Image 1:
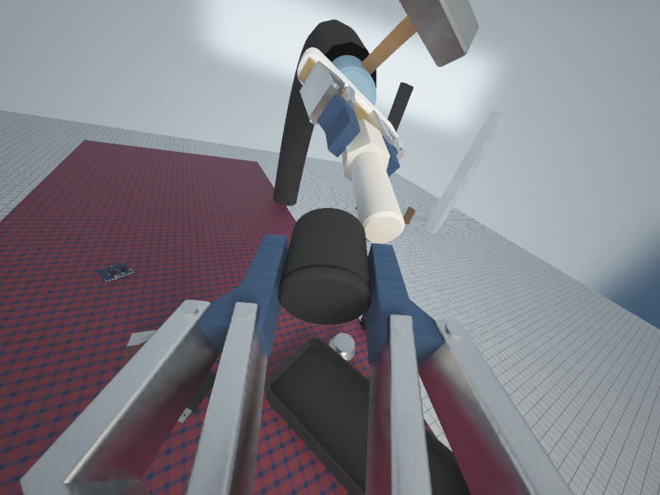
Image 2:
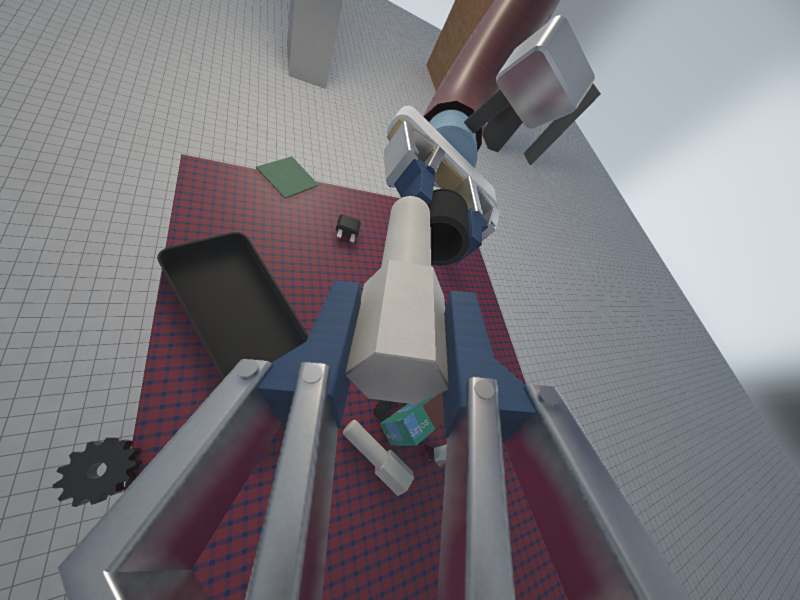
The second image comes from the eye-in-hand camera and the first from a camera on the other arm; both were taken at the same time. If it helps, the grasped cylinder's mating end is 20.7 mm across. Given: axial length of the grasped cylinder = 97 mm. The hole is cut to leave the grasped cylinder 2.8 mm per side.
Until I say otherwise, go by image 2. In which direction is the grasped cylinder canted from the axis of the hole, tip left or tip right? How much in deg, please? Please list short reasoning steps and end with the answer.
Tip at (410, 213)
50 mm back along its center line: (405, 275)
If it were straight, that would be at (394, 273)
The difference has a component of 11.0 px right
At about 2.46 px/mm, that's 11.0 / 2.46 = 4.5 mm
Its back end leans asin(4.5 / 50) = 5° that way, so its tip points left
Answer: 5° left
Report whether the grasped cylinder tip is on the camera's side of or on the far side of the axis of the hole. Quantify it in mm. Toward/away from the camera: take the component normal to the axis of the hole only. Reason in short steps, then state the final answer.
Image 2: tip at (410, 213), hole at (439, 243)
Image 1: tip at (382, 230), hole at (329, 237)
Let g be the gap along the axis, d the offset away from image 2's camera, and s the offset to the right in image 2
s ≈ -18.5 mm
In image 2 it looks -14.3 mm out along the axis: 0.55 g + 0.83 d + 0.08 s = -14.3
In image 1 it looks 4.9 mm out along the axis: 0.68 g - 0.61 d + 0.41 s = 4.9
Solving: g = 2.8 mm, d = -17.3 mm
Answer: 17.3 mm to the camera's side
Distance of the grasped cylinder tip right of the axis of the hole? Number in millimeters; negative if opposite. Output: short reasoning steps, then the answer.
Tip at (410, 213), hole at (439, 243)
Gap along the axis ≈ 3.0 mm
Pushed straight in, it lands at (411, 210)
Its miss has a component of 33.0 px left
Scale that way ≈ 1.79 px/mm
Offset = 33.0 / 1.79 = 18.4 mm
Answer: -18.4
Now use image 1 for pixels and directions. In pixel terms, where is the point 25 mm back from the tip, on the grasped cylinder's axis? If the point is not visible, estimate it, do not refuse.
(374, 198)
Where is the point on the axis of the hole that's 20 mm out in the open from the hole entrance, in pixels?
(330, 211)
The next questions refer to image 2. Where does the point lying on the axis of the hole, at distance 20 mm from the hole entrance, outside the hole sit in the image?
(437, 264)
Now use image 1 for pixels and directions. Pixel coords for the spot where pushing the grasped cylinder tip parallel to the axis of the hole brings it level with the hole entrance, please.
(383, 235)
